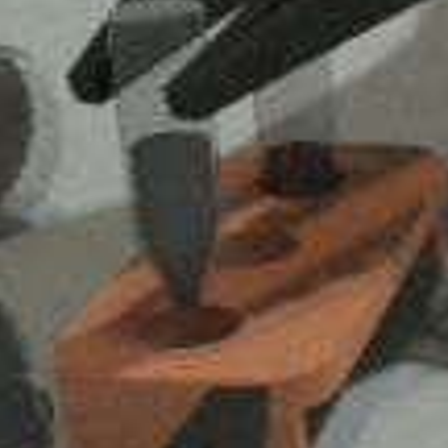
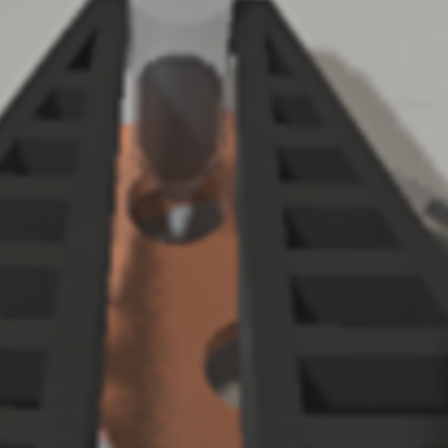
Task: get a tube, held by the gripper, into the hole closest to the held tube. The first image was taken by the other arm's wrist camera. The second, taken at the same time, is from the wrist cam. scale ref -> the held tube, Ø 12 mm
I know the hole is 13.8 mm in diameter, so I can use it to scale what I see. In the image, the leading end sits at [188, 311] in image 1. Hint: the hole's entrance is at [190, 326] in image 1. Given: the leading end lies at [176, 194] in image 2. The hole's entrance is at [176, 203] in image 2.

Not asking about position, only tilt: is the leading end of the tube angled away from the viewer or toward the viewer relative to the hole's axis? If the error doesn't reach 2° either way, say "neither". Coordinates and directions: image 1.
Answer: neither
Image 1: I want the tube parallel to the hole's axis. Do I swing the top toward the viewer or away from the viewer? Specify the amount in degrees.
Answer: 0°
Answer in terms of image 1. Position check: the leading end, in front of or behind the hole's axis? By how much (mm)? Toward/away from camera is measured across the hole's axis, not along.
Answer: 0.0 mm
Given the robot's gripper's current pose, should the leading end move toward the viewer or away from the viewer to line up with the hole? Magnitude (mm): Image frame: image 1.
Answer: 0.0 mm
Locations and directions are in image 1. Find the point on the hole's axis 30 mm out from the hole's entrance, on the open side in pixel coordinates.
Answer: [164, 103]
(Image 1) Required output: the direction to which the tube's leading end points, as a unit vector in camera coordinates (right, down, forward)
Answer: [0.06, 0.87, 0.48]
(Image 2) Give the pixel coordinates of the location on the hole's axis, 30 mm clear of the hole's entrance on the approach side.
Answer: [180, 55]
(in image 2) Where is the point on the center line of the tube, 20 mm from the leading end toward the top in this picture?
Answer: [179, 99]
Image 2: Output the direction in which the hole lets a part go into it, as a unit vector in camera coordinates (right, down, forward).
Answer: [-0.03, 0.66, 0.75]
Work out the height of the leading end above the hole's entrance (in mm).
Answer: 2.0
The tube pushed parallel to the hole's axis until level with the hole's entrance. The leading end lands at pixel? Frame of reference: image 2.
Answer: [176, 203]
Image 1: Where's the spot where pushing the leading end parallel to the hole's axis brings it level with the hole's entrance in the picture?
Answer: [190, 326]
